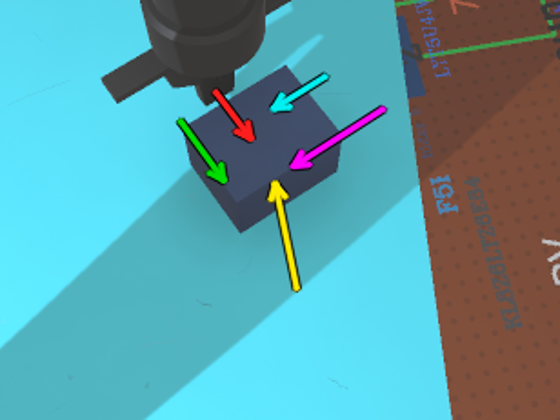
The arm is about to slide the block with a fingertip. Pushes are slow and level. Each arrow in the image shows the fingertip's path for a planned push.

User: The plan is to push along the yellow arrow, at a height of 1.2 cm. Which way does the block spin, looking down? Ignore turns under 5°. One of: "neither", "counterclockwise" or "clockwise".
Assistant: neither
